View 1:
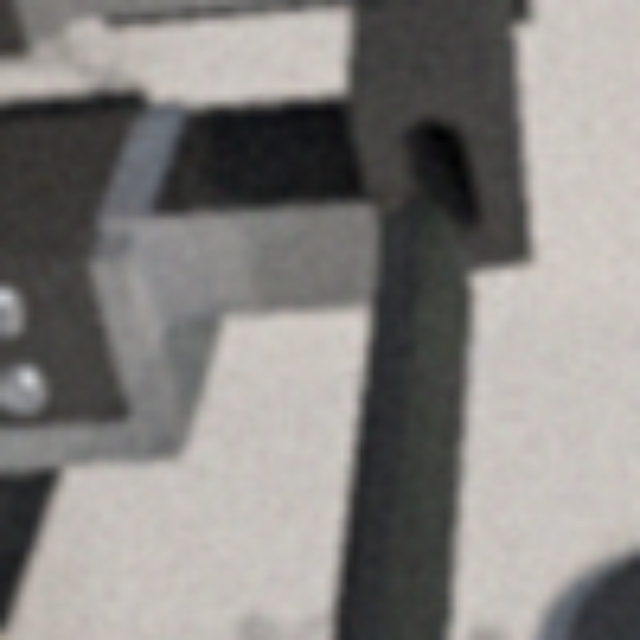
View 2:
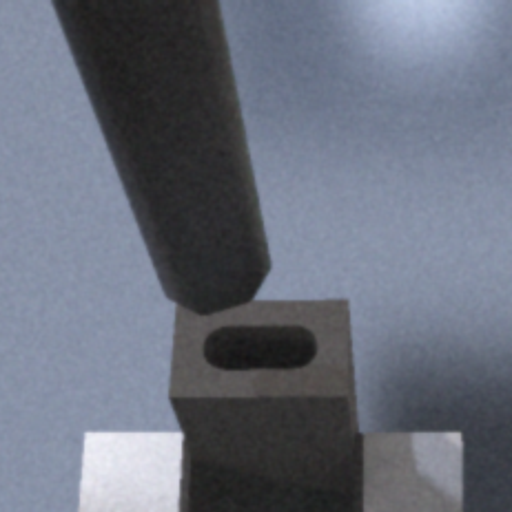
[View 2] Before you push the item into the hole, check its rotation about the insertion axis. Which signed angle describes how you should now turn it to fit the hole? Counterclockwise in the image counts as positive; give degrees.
-18.8°

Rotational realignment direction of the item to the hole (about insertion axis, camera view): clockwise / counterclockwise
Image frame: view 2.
clockwise

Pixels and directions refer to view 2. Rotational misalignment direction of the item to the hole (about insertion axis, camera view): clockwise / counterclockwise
counterclockwise

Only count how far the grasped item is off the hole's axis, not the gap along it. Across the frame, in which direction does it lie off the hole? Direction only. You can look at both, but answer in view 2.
left

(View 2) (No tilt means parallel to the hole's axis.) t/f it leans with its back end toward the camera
true

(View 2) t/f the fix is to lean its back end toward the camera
false

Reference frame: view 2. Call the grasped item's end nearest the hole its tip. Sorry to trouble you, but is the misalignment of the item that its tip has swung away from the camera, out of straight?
Yes
